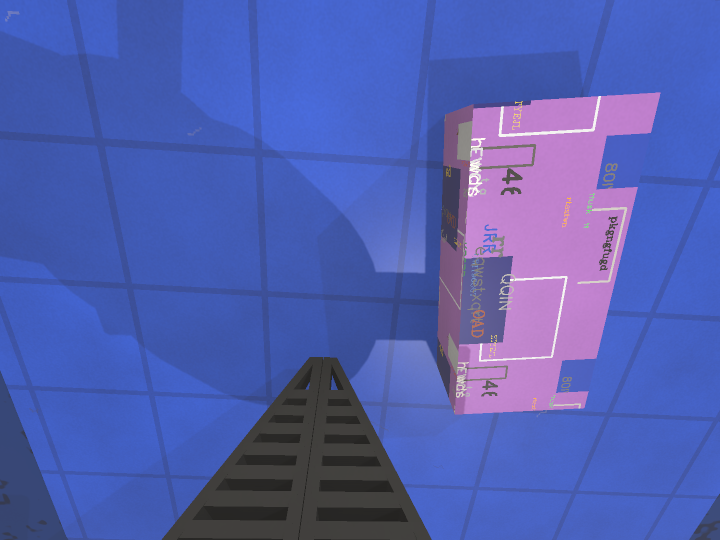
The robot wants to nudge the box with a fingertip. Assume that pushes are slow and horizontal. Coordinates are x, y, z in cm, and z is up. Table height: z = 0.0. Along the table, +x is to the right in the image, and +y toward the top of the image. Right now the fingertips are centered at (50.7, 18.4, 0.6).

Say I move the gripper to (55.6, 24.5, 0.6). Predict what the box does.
It slides, and turns clockwise by about 15° (seen from above).

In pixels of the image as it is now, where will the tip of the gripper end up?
(492, 177)
